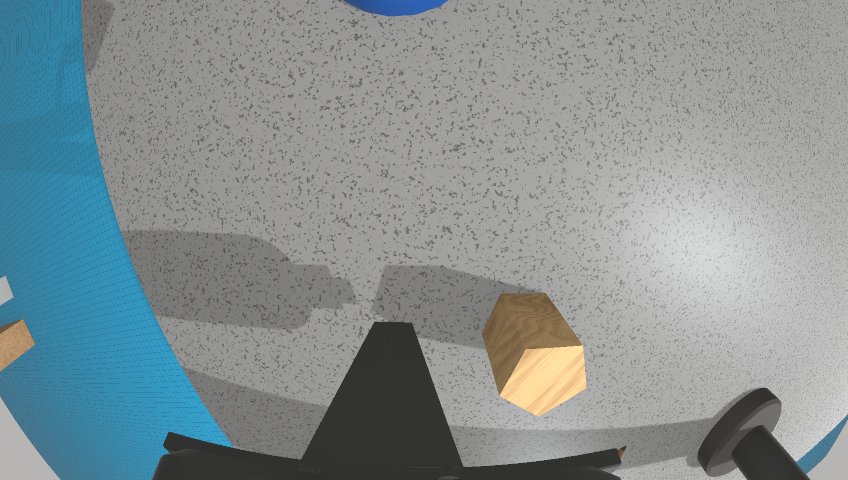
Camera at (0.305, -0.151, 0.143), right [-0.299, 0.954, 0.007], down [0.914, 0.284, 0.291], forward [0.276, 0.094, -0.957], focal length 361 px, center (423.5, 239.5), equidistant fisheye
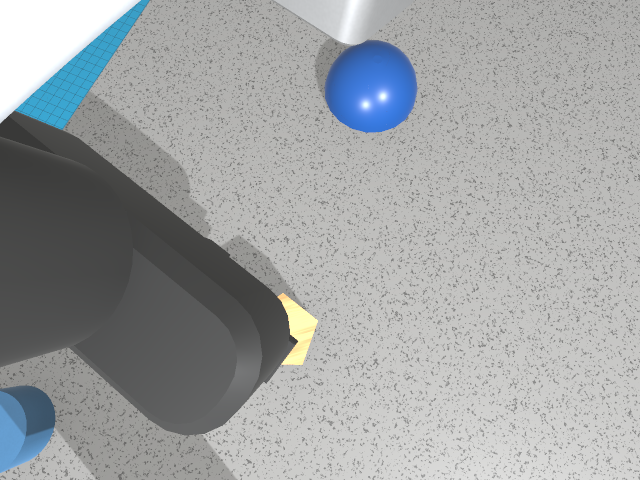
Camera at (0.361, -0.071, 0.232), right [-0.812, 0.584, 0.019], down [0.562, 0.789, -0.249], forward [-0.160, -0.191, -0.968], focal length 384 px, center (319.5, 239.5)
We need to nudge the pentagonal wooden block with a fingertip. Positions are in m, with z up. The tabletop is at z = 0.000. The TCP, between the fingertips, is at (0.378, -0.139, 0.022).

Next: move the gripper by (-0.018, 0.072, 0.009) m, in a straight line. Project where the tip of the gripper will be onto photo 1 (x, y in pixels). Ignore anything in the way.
(580, 344)

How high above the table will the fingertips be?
0.031 m

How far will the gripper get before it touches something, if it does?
About 0.028 m
